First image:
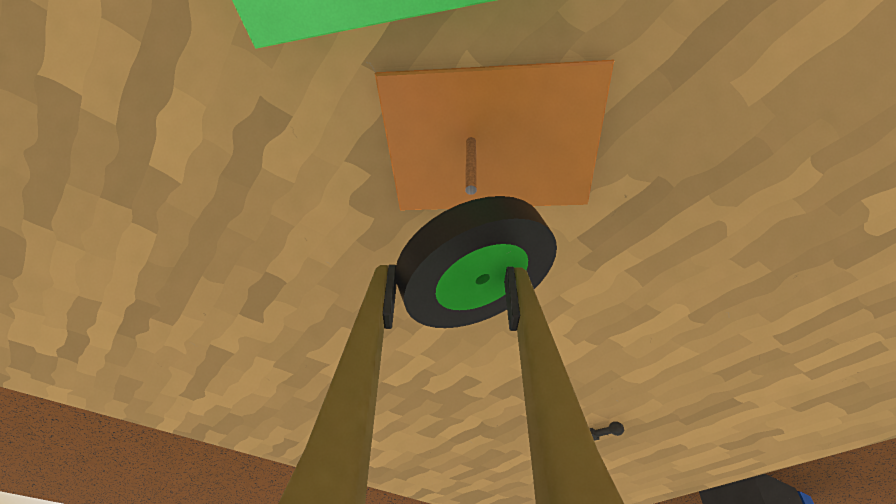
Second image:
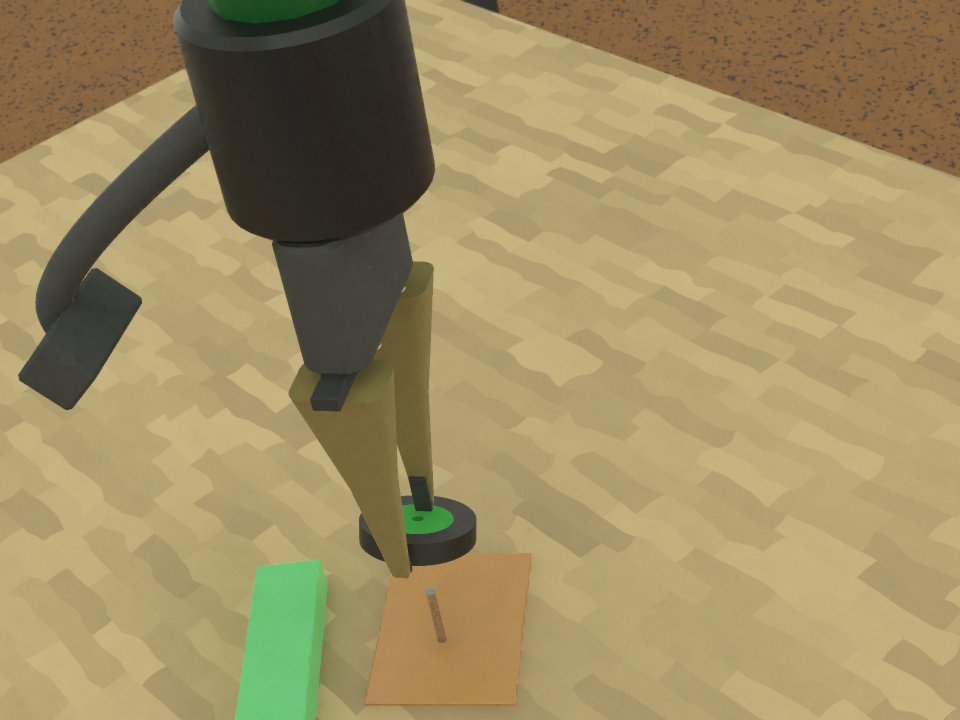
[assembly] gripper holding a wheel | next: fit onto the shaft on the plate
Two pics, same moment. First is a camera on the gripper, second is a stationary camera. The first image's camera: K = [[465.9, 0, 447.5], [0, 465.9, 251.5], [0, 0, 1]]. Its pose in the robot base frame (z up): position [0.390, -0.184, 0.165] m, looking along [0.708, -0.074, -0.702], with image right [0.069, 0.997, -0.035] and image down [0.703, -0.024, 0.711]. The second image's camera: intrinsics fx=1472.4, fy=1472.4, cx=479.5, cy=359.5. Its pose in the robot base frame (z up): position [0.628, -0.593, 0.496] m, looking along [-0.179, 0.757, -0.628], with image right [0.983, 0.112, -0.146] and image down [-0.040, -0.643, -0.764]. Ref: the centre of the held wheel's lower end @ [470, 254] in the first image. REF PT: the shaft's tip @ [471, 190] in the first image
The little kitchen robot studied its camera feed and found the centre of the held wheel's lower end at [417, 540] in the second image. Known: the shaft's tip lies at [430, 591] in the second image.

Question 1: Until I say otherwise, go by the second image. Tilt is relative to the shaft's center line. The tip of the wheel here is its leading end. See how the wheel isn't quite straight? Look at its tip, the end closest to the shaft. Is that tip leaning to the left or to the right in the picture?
Left
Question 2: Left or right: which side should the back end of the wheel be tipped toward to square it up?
Left
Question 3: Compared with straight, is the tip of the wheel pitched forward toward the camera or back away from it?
The tip is pitched forward toward the camera.
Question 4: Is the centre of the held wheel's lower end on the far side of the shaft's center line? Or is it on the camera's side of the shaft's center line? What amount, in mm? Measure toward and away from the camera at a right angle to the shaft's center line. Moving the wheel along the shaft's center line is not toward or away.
Camera's side, 0.3 mm
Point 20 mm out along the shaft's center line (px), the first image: [471, 228]
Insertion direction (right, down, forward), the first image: [0.04, -0.71, 0.70]
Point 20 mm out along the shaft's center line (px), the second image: [422, 559]
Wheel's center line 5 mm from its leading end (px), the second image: [417, 529]
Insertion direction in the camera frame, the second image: [0.15, 0.76, 0.63]
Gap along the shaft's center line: 31.5 mm
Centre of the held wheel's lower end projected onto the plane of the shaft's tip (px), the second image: [430, 592]
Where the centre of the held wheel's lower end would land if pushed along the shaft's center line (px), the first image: [470, 190]
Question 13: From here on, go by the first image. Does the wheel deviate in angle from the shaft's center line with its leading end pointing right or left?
Left
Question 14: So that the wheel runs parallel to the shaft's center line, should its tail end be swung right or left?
Left
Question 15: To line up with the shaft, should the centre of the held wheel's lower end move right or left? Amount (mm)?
Right, 0.3 mm
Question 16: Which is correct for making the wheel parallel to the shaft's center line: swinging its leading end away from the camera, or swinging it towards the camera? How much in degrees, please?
Away, 6 degrees
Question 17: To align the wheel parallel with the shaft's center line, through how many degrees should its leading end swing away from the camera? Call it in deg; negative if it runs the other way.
6
